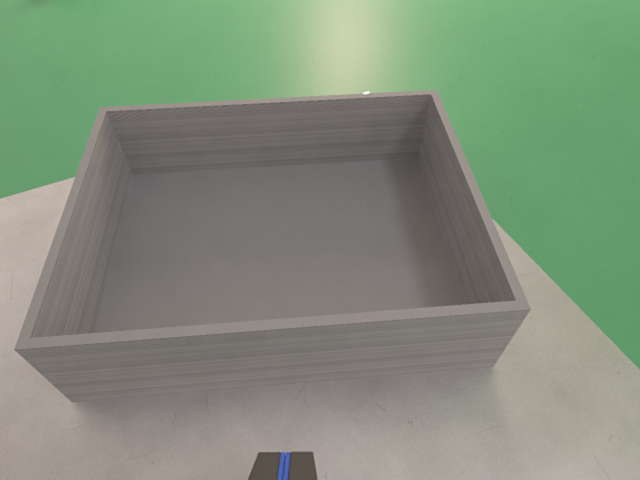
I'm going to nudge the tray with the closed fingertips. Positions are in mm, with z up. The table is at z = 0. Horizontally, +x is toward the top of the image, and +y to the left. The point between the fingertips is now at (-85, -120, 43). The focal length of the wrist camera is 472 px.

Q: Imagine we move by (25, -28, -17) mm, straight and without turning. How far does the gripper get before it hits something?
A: All the way

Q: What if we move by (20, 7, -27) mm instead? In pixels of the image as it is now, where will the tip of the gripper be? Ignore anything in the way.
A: (274, 427)
